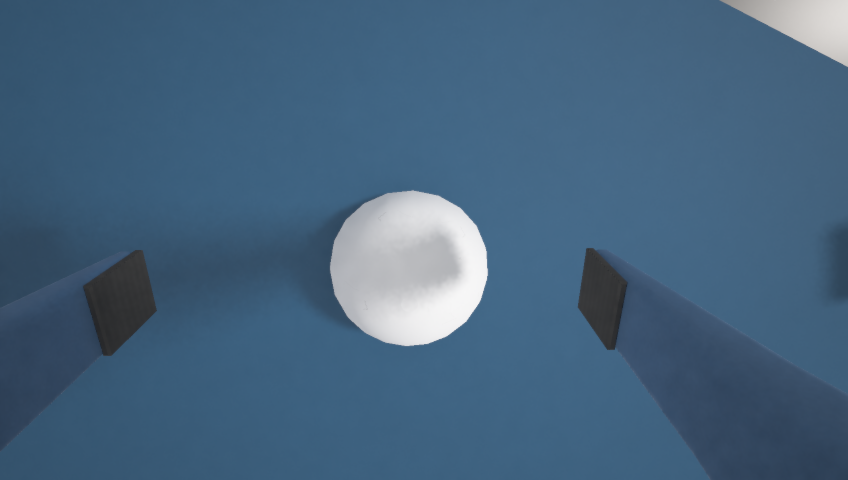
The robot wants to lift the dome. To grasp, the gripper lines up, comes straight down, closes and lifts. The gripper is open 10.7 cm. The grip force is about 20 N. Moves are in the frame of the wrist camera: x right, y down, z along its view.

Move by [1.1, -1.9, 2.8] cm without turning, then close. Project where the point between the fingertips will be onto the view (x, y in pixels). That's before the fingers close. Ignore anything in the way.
[416, 210]

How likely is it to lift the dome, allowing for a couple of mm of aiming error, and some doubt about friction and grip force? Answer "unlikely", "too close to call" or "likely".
unlikely

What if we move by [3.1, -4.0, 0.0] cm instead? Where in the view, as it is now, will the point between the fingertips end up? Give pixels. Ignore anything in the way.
[492, 118]

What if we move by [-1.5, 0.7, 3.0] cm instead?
[331, 294]

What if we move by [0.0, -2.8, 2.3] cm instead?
[378, 180]
